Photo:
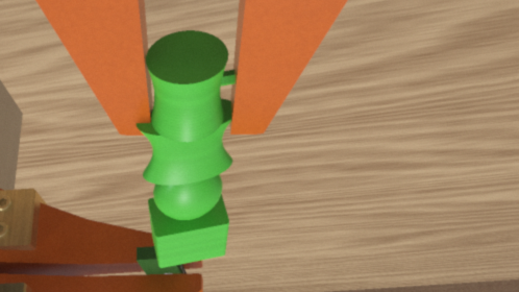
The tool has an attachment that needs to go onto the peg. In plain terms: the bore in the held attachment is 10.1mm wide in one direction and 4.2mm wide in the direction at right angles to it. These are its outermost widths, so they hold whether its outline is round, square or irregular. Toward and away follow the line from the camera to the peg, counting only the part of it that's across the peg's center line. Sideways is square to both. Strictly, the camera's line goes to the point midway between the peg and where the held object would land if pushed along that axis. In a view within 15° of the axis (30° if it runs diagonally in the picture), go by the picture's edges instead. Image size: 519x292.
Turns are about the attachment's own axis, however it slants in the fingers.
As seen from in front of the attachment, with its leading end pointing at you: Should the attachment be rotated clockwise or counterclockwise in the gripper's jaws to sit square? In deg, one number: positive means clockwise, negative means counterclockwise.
-12

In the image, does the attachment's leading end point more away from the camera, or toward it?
Away

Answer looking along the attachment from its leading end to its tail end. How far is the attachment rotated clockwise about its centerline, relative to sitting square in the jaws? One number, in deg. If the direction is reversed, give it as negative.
12

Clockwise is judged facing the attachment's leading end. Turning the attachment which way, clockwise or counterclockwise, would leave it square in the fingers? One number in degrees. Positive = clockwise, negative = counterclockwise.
-12

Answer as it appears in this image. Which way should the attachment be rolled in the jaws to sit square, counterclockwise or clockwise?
Clockwise
